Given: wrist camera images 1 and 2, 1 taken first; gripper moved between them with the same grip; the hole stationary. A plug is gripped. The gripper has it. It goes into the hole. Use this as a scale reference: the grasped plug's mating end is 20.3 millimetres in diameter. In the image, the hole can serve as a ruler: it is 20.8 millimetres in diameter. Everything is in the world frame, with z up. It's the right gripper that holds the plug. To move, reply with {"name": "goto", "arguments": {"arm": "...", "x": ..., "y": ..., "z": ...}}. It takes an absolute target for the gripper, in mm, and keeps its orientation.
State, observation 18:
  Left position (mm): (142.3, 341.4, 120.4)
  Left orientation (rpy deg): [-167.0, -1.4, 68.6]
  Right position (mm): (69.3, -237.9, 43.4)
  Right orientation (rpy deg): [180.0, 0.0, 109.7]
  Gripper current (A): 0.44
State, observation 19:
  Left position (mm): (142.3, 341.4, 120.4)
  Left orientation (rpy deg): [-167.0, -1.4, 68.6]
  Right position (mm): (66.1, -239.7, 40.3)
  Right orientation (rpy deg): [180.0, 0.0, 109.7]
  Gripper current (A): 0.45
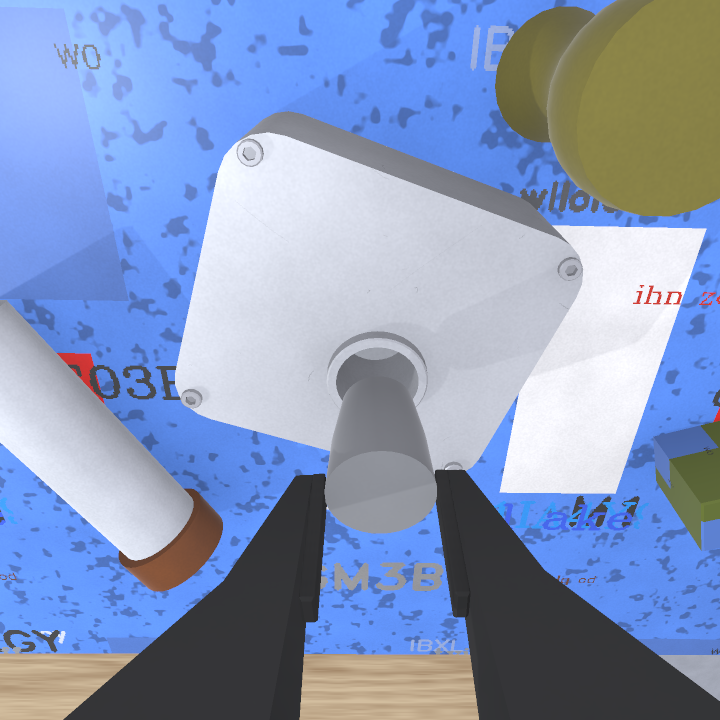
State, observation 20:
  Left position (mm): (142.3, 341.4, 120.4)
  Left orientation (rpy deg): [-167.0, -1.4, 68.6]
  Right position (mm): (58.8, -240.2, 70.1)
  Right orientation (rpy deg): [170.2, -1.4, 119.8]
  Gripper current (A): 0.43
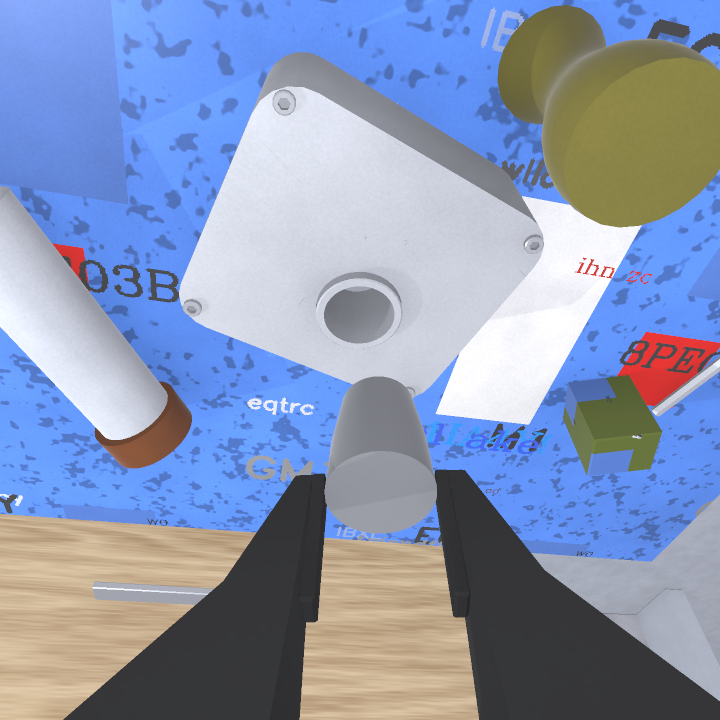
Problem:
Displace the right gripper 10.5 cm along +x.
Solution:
{"name": "goto", "arguments": {"arm": "right", "x": 163.8, "y": -240.2, "z": 70.1}}
